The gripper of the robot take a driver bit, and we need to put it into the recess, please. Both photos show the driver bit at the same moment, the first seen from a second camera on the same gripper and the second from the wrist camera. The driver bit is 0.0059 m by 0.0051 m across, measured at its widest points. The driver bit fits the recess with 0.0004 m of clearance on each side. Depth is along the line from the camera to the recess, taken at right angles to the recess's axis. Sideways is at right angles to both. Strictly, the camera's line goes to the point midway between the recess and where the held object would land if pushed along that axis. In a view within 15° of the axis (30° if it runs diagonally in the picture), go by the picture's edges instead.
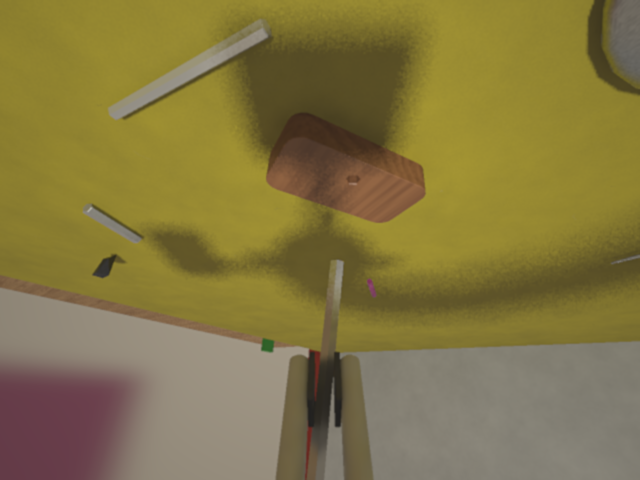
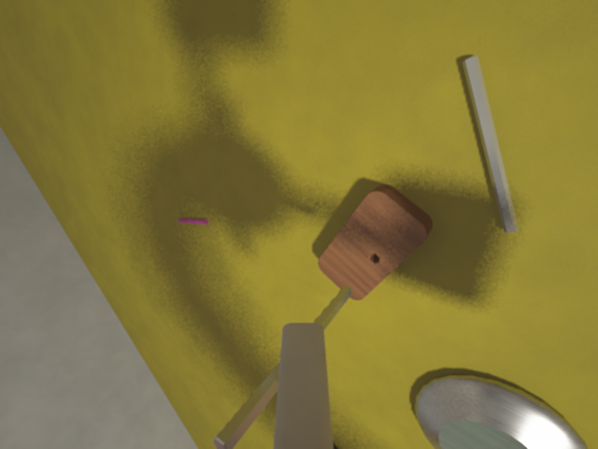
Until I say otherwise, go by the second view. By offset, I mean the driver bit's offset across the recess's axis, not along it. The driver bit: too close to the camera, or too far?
Too close
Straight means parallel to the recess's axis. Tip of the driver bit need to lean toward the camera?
Yes
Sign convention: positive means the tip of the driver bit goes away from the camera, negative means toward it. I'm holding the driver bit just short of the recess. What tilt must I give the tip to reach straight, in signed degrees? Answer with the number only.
-4
